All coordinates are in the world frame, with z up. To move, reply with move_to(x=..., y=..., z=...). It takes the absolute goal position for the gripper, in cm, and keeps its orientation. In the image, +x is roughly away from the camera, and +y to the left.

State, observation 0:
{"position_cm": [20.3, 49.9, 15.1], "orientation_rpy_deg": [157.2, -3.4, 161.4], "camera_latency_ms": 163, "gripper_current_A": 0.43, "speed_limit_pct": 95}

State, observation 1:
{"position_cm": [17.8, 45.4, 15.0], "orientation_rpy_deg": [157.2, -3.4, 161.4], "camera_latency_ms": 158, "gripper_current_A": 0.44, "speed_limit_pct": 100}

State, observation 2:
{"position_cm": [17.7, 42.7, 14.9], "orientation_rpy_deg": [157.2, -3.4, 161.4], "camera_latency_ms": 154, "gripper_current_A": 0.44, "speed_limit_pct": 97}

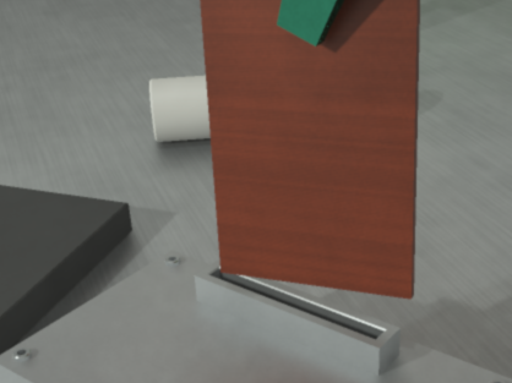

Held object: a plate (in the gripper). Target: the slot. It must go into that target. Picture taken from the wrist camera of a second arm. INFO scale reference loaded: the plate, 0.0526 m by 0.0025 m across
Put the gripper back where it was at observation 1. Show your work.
Now at [17.7, 42.7, 14.9]
Move by [0.1, 2.7, 0.1]
x: 17.7 + 0.1 = 17.8
y: 42.7 + 2.7 = 45.4
z: 14.9 + 0.1 = 15.0
So: move_to(x=17.8, y=45.4, z=15.0)
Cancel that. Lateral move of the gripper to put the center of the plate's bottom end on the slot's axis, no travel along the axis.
move_to(x=18.0, y=43.3, z=14.9)
